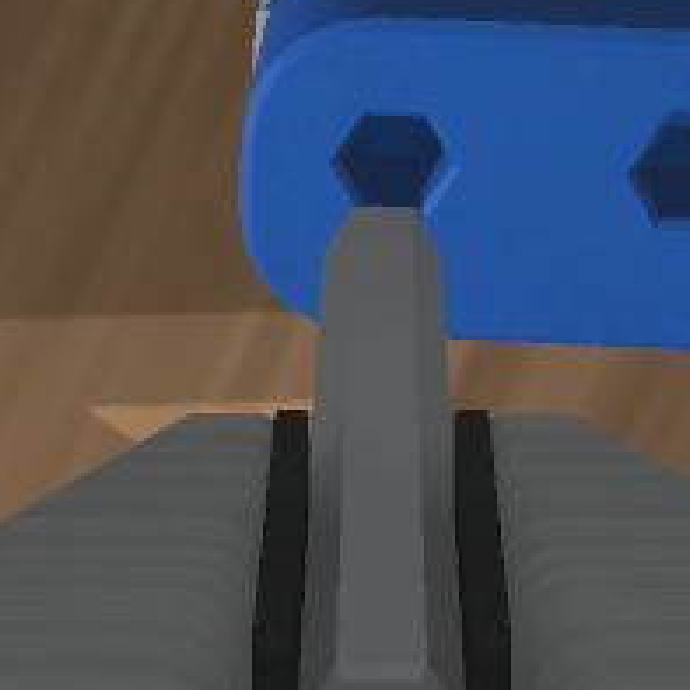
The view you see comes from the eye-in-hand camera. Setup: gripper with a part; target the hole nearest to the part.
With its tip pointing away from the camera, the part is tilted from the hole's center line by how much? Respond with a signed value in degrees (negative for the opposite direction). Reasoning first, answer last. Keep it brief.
If it were straight, the part would be seen about 27° from end-on
It's seen about 24° from end-on
Its rear end leans 27 - 24 = 3° closer to the camera, so its tip points farther from the camera
So: 3

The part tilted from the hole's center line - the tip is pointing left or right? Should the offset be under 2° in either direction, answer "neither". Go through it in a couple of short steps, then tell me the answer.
Tip at (381,250)
30 mm back along its center line: (381,580)
If it were straight, that would be at (368,609)
The difference has a component of 12.6 px right
At about 25.8 px/mm, that's 12.6 / 25.8 = 0.5 mm
Its rear end leans asin(0.5 / 30) = 1° that way, so its tip points left
So: neither

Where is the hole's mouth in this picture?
(395,164)

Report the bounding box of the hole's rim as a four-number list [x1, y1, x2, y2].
[342, 118, 449, 210]

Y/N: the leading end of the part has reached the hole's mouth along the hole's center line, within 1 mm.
no

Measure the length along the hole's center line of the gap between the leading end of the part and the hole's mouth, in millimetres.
10.9 mm

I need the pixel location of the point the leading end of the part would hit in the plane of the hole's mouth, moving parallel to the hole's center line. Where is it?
(385,164)

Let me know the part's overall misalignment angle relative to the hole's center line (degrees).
3°
